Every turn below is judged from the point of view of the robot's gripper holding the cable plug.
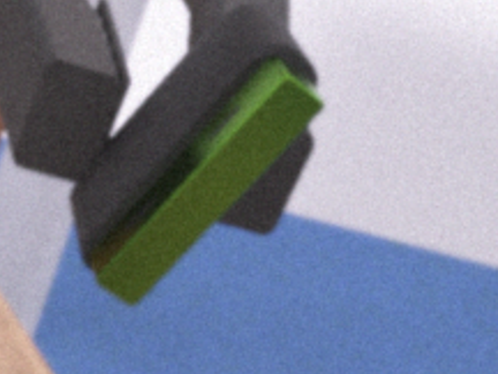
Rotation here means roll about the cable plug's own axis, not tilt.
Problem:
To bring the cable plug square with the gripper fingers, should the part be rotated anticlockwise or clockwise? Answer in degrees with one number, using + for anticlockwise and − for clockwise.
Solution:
-20

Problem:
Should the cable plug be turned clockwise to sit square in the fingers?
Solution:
yes
